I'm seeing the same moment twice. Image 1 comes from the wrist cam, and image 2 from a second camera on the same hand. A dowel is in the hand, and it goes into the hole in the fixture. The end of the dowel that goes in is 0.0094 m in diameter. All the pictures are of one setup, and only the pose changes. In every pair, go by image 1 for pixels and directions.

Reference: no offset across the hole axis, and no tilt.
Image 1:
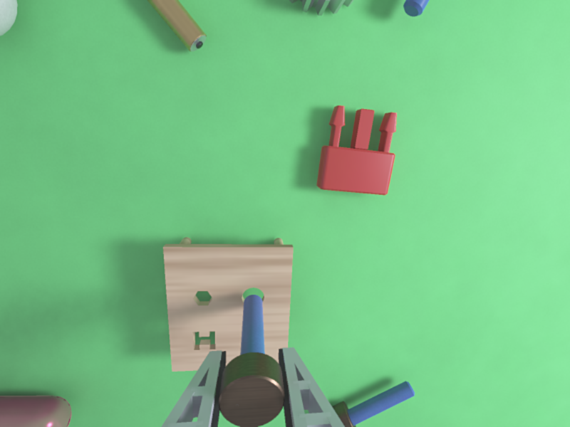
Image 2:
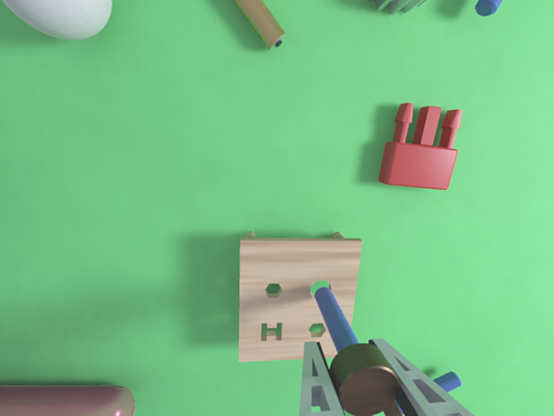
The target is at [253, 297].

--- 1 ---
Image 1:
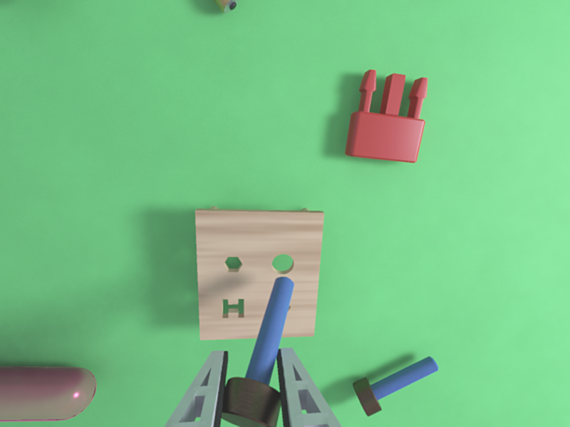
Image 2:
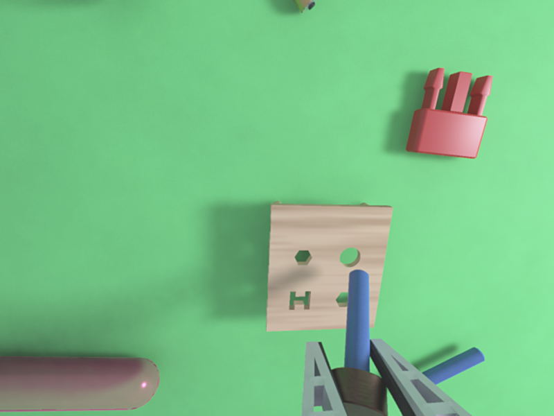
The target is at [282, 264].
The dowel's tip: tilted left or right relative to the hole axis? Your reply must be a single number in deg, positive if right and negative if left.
+24
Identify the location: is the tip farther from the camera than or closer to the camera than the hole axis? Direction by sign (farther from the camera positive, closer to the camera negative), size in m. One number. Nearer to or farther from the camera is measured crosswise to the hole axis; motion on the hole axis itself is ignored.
+0.002
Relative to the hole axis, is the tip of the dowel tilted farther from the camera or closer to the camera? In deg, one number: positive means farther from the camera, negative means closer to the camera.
-25
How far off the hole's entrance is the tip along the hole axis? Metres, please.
0.013 m

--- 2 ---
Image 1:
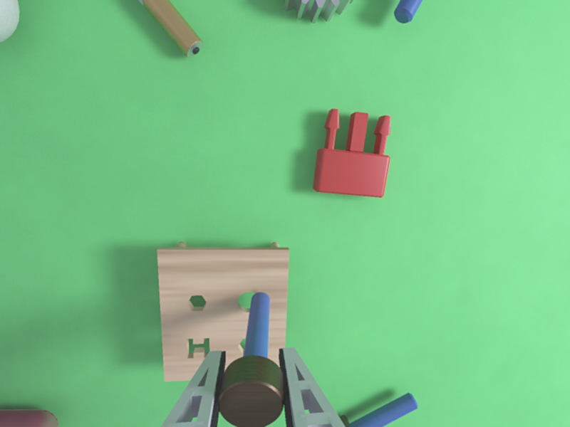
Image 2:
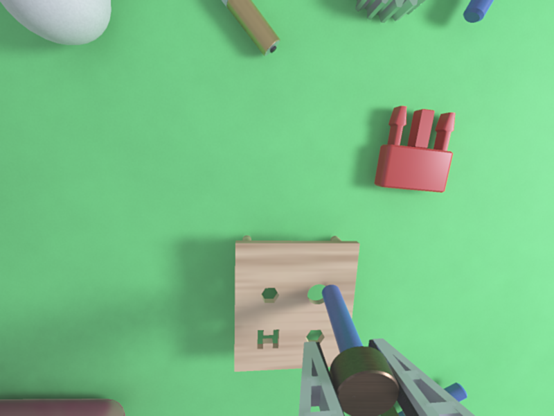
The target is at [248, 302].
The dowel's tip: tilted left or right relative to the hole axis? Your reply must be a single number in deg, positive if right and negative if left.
+4
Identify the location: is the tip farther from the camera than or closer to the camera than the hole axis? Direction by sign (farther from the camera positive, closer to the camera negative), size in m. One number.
-0.002
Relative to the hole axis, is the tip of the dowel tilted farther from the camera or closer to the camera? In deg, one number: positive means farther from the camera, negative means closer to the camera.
-6
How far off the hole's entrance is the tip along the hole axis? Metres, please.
0.001 m

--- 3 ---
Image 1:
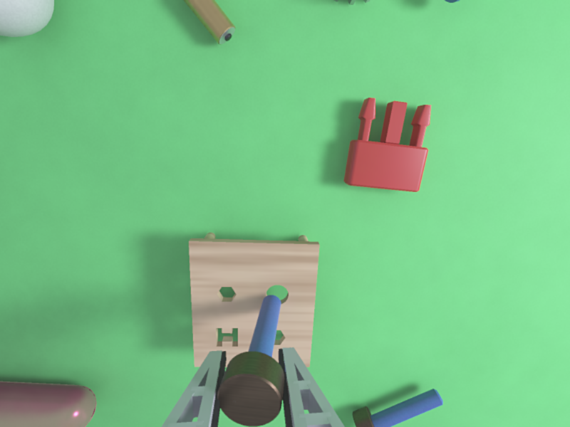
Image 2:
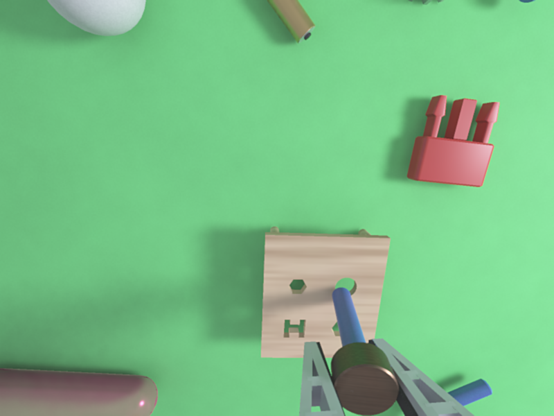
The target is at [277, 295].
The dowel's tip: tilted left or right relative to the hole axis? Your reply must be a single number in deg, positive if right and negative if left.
+7
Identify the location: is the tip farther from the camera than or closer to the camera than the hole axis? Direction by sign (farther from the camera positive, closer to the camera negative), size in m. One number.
+0.003
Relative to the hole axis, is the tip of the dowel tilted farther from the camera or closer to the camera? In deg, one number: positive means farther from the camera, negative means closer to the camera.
0
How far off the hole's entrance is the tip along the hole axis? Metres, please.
0.001 m

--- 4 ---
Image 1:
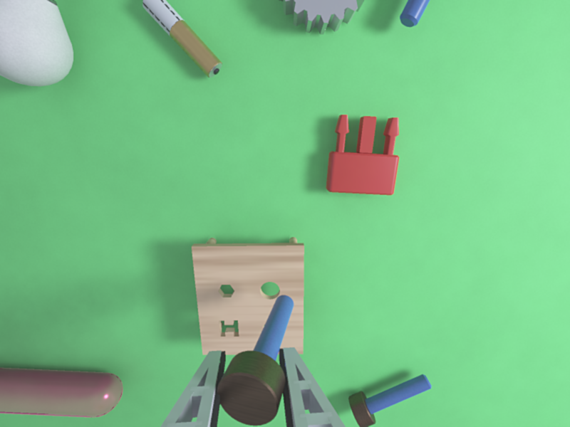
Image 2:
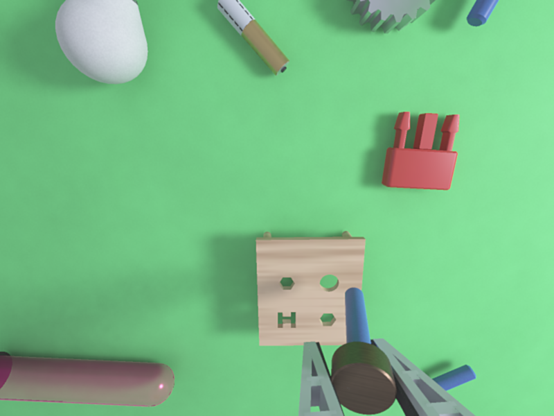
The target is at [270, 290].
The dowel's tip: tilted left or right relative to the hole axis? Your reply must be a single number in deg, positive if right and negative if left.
+12
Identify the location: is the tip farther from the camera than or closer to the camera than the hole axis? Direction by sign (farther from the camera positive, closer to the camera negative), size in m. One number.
-0.006
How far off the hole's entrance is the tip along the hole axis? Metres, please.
0.020 m
